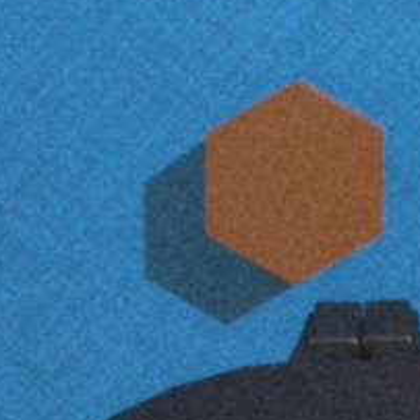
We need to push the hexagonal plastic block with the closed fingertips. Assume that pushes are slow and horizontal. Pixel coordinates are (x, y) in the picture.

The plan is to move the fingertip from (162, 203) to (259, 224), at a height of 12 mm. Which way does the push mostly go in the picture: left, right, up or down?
right

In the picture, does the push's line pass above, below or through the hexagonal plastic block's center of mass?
Below it

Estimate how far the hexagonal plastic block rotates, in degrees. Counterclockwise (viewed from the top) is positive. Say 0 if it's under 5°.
25
